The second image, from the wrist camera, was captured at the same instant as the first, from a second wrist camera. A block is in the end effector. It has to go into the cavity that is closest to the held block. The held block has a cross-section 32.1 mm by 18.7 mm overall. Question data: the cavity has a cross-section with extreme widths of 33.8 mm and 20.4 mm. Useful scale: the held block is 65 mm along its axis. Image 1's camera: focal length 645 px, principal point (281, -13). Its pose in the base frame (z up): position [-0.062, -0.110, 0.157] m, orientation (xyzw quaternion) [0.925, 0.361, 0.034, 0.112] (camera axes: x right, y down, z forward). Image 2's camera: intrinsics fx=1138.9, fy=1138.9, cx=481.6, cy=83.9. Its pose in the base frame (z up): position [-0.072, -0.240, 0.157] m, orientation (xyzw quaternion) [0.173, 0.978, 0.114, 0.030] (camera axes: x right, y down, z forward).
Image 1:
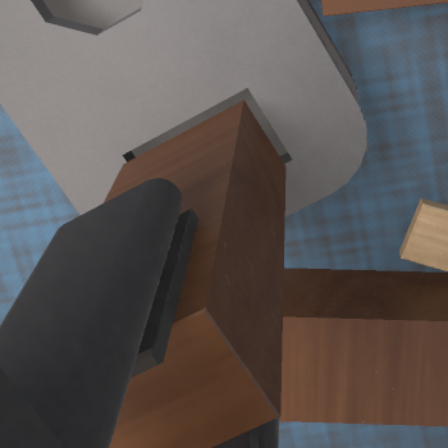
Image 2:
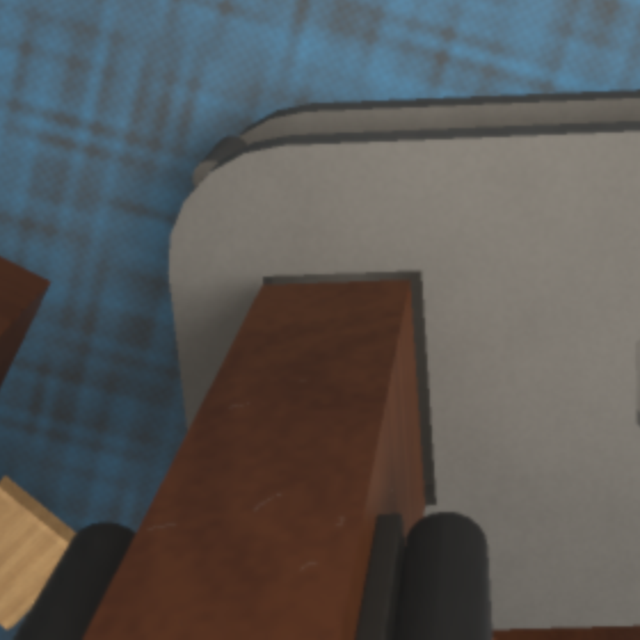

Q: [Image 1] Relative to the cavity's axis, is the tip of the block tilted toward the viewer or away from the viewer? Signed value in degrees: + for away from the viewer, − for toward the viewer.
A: 0
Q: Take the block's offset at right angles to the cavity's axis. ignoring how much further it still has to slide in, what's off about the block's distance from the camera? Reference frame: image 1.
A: it's too far
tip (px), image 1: (204, 164)
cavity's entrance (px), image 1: (207, 157)
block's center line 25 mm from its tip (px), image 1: (187, 230)
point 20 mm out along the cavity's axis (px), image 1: (194, 206)
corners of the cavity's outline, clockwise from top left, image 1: (122, 155), (247, 87), (292, 159), (169, 223)
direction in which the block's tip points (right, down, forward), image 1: [0.02, -0.23, 0.97]
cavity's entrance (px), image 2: (351, 393)
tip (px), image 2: (345, 396)
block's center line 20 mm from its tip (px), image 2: (321, 486)
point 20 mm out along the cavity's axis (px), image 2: (328, 480)
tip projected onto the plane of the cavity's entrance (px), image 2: (347, 389)
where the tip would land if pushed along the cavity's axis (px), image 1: (205, 160)
